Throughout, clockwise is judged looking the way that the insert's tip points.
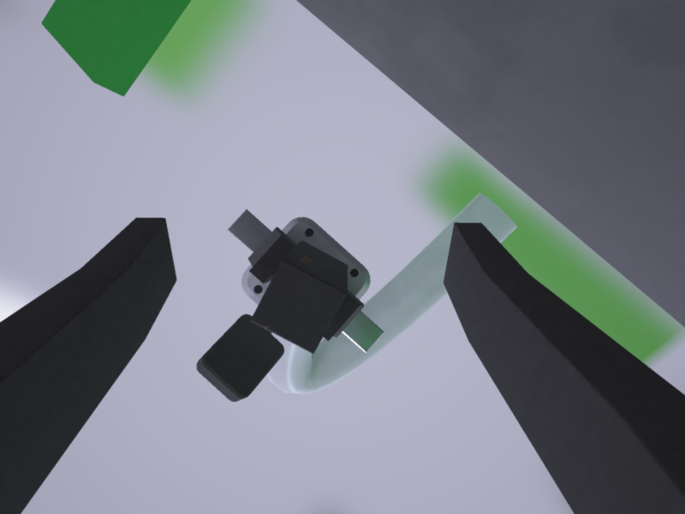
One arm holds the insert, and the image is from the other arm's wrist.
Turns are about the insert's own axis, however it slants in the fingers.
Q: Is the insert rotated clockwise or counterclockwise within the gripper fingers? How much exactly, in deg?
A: 13° clockwise
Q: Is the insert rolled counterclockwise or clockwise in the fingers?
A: Clockwise
